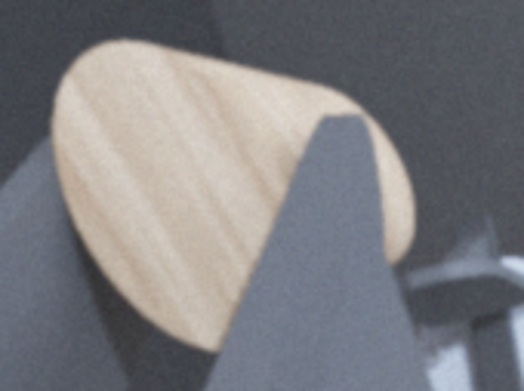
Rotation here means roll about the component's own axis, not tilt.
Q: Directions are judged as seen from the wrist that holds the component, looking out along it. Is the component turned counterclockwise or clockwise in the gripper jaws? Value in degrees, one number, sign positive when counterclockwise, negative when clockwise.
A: 30
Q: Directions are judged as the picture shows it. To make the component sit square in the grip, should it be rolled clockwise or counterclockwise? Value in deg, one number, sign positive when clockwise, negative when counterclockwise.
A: 30
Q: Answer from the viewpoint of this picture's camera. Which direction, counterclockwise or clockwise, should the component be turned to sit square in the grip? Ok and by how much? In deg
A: 30 deg clockwise
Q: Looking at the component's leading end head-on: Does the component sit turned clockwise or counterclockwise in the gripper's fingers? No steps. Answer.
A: Clockwise
